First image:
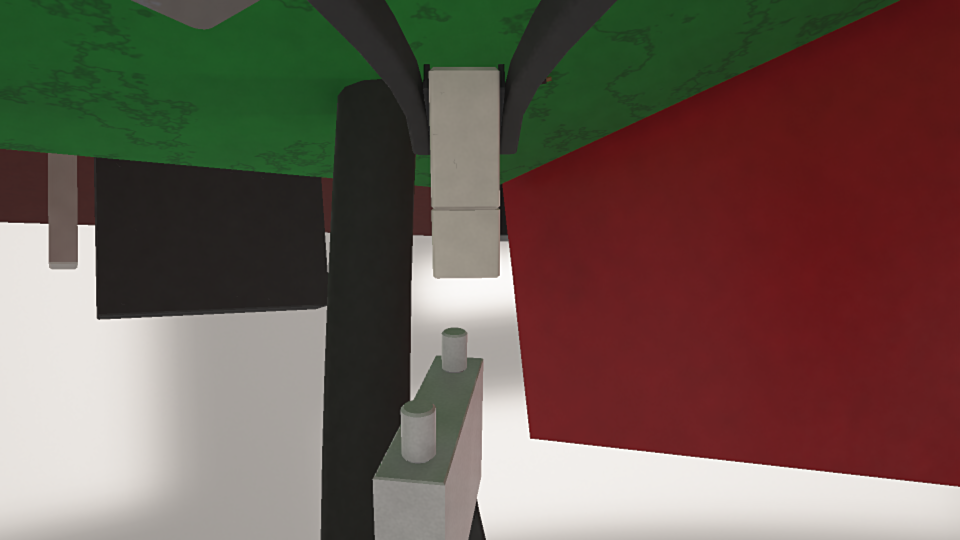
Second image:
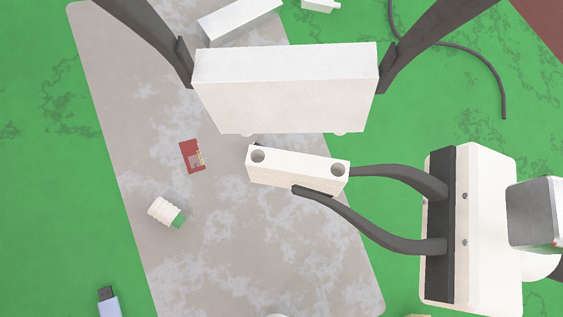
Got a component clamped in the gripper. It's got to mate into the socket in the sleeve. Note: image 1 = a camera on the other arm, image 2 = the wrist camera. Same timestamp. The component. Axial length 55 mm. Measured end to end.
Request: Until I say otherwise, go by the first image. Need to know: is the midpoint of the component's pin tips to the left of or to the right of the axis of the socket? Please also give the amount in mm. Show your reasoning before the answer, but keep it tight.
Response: Leading end at (439, 363), socket at (466, 257)
Gap along the axis ≈ 28.0 mm
Pushed straight in, it lands at (437, 254)
Its miss has a component of 29.2 px left
Scale that way ≈ 4.09 px/mm
Offset = 29.2 / 4.09 = 7.1 mm
Answer: Left, 7.1 mm
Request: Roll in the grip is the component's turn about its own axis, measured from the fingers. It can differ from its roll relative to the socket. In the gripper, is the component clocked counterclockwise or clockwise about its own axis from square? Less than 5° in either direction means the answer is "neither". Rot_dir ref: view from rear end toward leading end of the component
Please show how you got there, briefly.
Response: Across its leading end, its midline runs from (425, 362) to (453, 364)
Square in the fingers, that would run from (425, 362) to (453, 364)
So it's rolled about 0°
Answer: neither
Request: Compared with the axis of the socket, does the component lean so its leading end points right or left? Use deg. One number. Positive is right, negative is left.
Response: 1
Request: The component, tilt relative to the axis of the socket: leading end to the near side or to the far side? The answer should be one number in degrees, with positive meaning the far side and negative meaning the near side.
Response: -5
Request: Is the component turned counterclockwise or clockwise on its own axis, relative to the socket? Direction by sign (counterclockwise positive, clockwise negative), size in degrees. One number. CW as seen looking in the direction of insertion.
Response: 9
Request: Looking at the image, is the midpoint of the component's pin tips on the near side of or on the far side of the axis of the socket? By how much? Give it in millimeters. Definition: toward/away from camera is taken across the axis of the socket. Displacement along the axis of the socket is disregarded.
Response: Far side, 4.9 mm
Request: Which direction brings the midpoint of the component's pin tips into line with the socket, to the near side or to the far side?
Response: Near side
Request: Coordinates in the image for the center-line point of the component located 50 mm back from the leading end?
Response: (439, 530)
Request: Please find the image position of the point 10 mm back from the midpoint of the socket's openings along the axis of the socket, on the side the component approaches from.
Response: (466, 297)
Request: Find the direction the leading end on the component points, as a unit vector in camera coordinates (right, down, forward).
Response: [0.01, -0.97, -0.25]
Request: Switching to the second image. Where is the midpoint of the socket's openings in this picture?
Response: (297, 162)
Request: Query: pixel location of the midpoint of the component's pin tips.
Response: (292, 130)
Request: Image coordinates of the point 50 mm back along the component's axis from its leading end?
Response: (284, 70)
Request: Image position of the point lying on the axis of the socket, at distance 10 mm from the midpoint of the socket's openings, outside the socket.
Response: (298, 156)
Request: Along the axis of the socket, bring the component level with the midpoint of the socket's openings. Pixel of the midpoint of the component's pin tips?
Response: (291, 149)
